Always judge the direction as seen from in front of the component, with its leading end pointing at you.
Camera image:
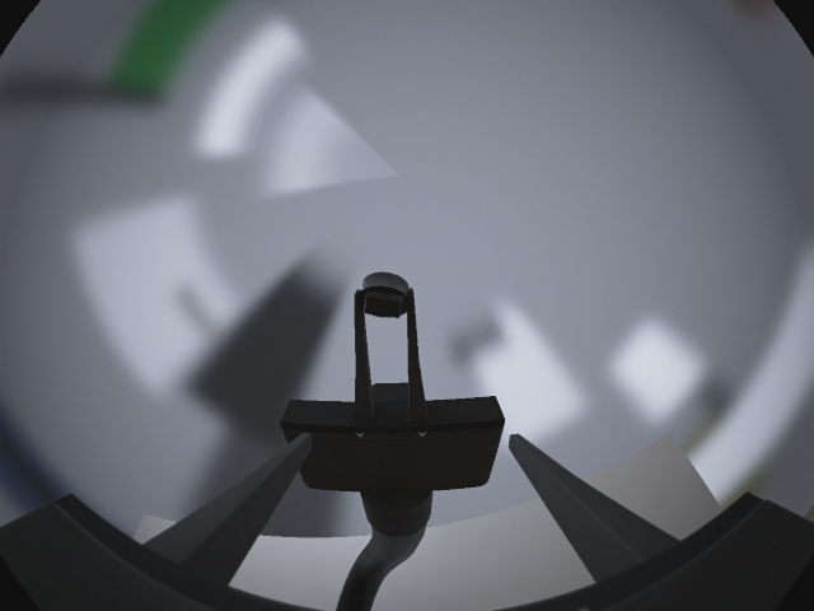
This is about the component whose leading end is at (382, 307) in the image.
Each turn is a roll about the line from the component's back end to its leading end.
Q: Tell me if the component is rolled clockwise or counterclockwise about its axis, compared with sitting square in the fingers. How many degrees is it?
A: 10 degrees clockwise
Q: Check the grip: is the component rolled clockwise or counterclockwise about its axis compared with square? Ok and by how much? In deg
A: 10 degrees clockwise
